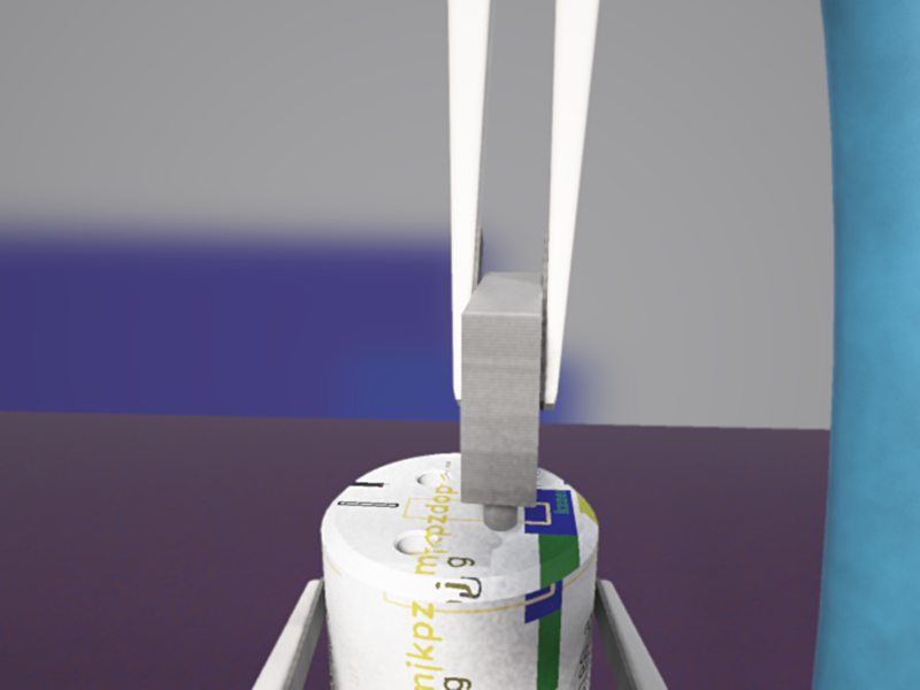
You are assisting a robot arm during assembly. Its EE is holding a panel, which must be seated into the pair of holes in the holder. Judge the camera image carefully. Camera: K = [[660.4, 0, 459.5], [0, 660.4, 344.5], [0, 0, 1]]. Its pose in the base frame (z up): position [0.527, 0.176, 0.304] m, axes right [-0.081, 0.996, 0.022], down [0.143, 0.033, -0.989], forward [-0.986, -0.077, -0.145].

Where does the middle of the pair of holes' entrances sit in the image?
[425, 507]
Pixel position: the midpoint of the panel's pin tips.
[504, 490]
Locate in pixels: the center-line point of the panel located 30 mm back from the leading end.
[507, 331]
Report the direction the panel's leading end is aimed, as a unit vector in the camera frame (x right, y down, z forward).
[0.00, 0.97, 0.26]
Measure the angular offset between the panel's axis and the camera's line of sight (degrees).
63 degrees
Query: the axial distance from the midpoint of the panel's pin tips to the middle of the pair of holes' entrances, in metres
0.003 m
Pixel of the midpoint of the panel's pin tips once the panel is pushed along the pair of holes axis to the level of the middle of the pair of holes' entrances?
[504, 506]
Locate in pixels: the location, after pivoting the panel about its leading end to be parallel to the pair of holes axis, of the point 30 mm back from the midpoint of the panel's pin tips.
[507, 331]
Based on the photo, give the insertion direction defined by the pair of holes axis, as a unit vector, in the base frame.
[-0.12, 0.01, -0.99]
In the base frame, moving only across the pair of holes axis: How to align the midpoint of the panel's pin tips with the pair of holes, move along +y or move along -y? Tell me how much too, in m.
-y, 0.014 m
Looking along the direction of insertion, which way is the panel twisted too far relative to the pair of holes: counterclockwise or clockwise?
clockwise
